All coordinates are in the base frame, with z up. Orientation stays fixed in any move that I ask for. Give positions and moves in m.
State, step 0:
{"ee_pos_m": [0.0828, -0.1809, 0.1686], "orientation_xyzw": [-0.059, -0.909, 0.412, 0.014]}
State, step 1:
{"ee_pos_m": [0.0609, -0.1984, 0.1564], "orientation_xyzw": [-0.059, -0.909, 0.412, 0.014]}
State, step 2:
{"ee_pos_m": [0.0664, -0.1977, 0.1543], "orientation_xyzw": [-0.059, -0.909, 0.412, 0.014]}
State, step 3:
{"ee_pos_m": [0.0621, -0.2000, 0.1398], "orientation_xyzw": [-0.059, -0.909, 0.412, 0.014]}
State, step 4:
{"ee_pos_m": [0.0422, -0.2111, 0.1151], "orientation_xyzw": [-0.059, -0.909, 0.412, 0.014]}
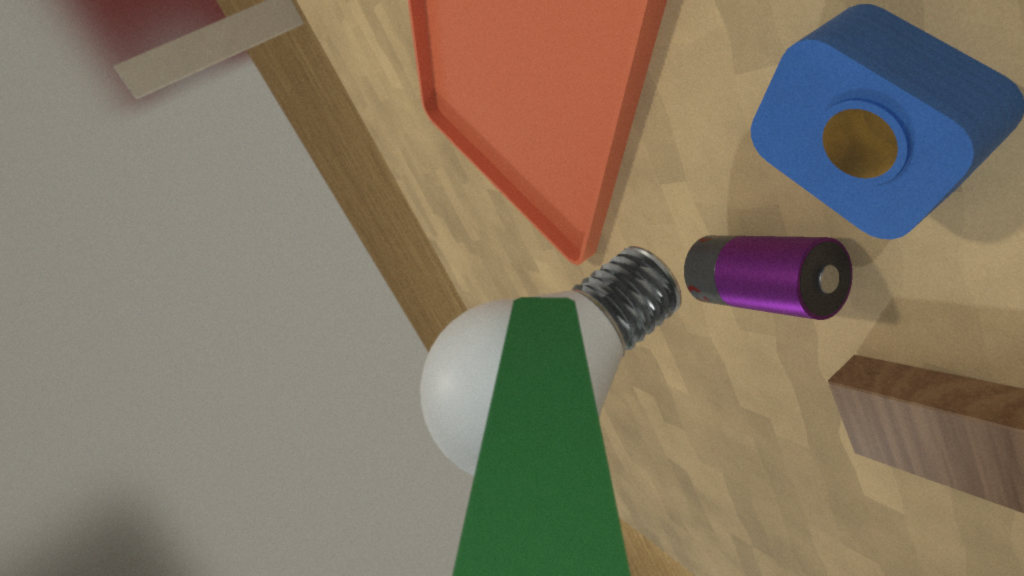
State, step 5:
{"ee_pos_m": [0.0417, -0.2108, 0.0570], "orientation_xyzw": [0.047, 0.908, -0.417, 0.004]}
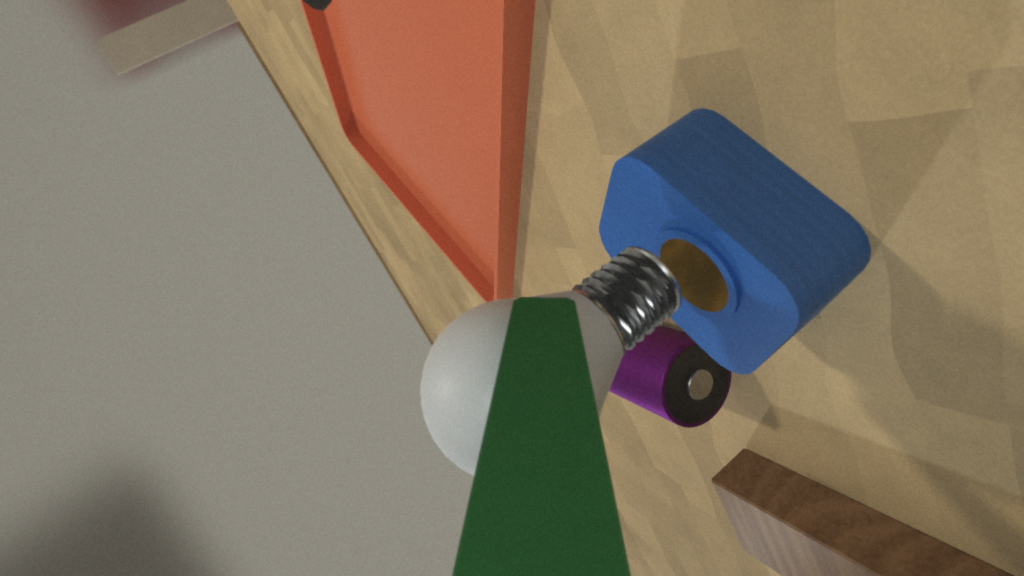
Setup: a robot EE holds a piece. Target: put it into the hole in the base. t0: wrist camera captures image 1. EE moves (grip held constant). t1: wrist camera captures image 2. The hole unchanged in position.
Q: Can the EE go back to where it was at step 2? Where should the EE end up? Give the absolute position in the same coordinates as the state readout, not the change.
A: [0.0664, -0.1977, 0.1543]
